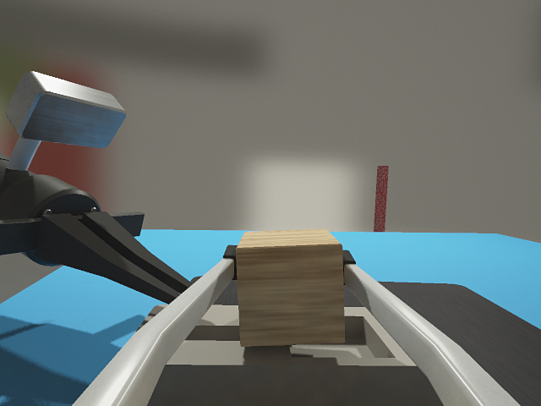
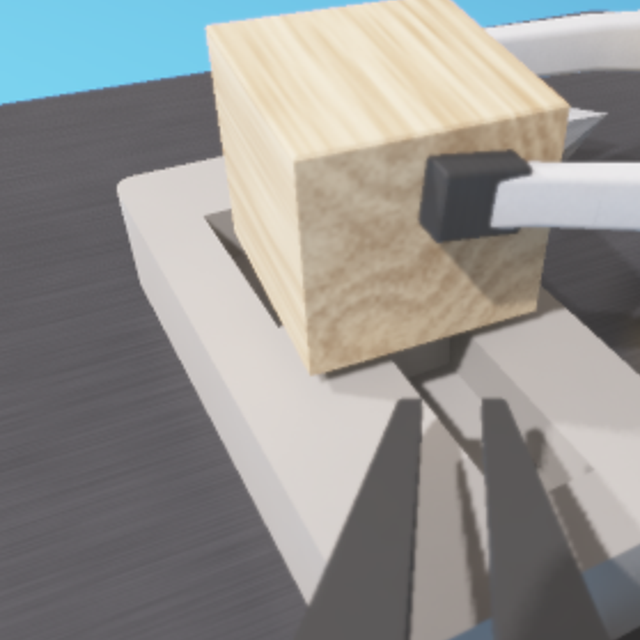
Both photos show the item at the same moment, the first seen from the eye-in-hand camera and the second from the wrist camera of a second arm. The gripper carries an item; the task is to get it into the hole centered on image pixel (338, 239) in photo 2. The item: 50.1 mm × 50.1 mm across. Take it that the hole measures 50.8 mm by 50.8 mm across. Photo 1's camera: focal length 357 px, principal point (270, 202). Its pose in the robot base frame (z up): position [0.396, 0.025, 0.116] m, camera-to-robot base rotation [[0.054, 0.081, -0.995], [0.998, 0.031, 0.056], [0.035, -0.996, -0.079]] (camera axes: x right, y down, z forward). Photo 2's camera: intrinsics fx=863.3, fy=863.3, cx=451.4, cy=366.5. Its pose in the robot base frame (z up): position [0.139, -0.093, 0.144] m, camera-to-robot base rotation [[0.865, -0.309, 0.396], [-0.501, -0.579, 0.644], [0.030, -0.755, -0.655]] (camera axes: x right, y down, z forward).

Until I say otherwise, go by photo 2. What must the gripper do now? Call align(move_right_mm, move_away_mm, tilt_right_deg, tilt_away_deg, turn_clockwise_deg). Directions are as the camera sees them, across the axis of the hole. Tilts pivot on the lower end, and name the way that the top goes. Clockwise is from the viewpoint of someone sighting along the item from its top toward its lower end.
align(-9.1, 21.6, -1, 4, -4)
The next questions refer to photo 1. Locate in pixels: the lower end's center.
(290, 323)
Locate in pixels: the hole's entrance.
(332, 333)
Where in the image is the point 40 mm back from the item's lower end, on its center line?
(287, 251)
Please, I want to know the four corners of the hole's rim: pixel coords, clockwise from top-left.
(282, 315), (363, 316), (395, 357), (291, 357)
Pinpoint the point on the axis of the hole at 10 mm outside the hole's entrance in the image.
(333, 316)
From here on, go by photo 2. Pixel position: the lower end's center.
(379, 271)
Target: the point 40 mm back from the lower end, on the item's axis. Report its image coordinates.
(380, 103)
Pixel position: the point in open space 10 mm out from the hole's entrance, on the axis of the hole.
(336, 203)
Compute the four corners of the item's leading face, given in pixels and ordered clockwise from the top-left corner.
(238, 234), (432, 190), (531, 311), (312, 375)
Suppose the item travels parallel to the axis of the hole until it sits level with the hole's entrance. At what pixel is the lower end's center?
(380, 290)
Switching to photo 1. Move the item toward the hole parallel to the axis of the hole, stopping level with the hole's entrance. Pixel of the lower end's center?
(289, 333)
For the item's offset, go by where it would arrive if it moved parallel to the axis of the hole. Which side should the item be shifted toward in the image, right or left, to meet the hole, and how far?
Right, 23.1 mm
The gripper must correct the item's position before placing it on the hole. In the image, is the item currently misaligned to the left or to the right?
To the left
